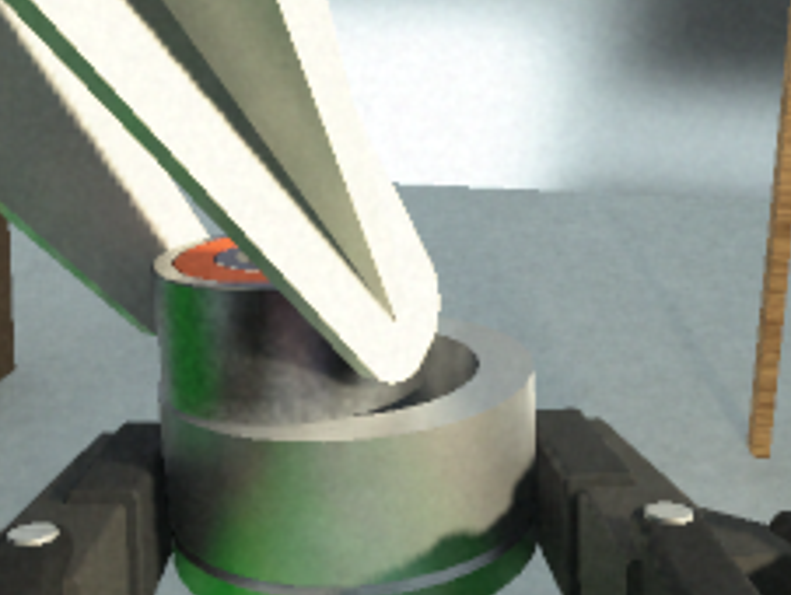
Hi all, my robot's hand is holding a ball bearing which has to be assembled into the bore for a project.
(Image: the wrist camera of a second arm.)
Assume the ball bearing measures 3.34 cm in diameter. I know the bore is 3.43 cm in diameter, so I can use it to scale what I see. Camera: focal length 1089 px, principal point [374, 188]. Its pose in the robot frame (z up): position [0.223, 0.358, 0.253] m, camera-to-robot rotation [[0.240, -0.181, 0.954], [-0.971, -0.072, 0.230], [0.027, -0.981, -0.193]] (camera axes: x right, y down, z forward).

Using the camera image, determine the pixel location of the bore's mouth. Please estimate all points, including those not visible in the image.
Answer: [346, 366]
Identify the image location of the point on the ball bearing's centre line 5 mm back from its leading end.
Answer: [293, 336]
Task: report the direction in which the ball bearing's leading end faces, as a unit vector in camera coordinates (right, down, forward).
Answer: [0.06, 0.98, 0.17]
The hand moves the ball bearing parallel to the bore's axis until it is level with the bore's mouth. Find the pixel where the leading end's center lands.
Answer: [296, 375]
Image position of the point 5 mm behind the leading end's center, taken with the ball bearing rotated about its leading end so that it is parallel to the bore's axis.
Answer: [293, 336]
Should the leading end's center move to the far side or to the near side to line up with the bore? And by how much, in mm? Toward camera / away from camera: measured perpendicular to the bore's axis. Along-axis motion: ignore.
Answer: 2.0 mm to the far side
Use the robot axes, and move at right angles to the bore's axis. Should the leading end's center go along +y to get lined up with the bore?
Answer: No
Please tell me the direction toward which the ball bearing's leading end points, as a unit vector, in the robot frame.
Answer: [0.00, -0.09, -1.00]
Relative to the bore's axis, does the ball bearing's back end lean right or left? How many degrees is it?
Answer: 0°
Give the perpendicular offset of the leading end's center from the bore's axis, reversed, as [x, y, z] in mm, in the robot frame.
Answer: [3.9, -5.5, 0.5]
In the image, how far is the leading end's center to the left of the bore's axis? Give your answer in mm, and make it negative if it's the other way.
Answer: 6.4
